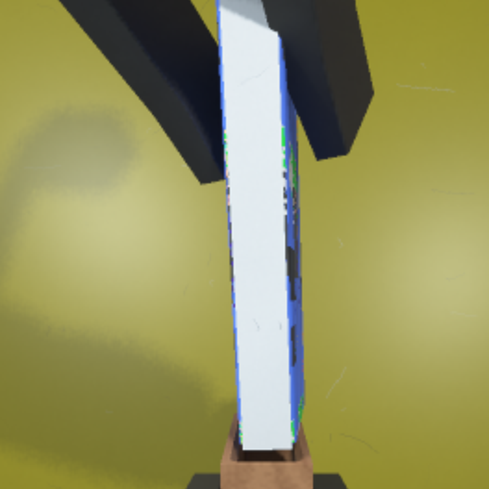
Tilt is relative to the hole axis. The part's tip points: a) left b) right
b
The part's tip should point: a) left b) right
a
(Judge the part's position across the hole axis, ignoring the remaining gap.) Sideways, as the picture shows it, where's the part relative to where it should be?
Too far right
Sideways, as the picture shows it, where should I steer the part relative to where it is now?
Further left
